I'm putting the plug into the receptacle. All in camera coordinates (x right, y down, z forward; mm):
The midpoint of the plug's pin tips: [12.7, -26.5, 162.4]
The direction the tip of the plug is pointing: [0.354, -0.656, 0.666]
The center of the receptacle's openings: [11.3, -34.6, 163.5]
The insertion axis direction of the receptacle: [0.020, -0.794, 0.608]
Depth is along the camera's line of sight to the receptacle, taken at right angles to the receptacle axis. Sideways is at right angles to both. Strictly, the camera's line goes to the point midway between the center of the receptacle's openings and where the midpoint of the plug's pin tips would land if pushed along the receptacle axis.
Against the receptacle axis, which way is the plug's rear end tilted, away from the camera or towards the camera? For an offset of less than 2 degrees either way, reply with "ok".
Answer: towards

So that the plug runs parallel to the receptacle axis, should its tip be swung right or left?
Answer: left

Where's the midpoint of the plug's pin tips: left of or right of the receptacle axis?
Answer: right

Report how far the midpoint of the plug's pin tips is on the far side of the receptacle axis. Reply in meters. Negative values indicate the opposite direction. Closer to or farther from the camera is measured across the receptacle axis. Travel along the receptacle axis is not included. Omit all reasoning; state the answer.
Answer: 0.0043
